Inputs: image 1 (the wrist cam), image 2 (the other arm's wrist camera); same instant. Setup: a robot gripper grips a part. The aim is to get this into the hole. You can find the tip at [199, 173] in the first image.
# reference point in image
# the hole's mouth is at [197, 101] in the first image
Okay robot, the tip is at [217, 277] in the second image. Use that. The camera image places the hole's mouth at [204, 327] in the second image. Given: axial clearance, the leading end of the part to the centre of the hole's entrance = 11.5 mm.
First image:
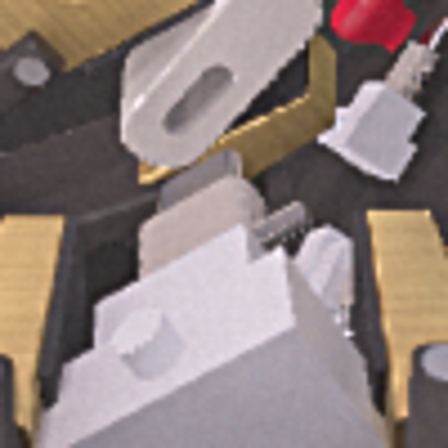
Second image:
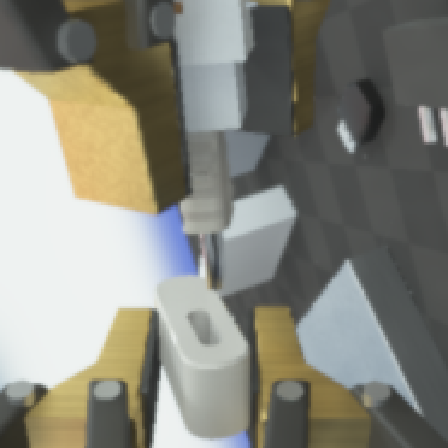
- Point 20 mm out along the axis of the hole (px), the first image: [199, 193]
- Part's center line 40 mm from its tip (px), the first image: [212, 379]
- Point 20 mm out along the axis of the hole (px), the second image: [199, 231]
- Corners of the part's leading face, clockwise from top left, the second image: [212, 266], [226, 265], [221, 289], [206, 290]
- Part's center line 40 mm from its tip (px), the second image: [190, 57]
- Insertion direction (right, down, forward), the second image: [0.03, 0.93, 0.36]
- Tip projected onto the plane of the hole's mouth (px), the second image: [219, 332]
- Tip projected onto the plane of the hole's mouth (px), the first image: [198, 122]
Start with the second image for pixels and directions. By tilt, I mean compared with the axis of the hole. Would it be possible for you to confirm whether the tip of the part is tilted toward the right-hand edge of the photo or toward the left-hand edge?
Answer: It is tilted toward the right-hand edge.
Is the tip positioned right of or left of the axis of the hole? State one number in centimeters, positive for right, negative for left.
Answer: 0.3
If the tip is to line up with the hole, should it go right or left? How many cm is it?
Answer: Left, 0.3 cm
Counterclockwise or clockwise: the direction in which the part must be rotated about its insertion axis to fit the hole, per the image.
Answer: counterclockwise
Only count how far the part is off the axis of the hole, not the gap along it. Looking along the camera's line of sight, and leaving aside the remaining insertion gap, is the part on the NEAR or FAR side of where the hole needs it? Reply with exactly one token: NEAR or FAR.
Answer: NEAR
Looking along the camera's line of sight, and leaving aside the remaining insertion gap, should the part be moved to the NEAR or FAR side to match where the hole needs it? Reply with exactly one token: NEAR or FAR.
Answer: FAR
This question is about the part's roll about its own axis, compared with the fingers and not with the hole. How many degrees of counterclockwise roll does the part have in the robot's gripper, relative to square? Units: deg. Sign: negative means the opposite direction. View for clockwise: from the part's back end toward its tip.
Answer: 30
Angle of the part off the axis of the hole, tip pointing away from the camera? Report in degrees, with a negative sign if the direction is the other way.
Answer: -5
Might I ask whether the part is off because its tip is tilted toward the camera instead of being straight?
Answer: Yes
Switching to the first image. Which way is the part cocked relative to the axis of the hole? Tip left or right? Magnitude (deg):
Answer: Left, 1°
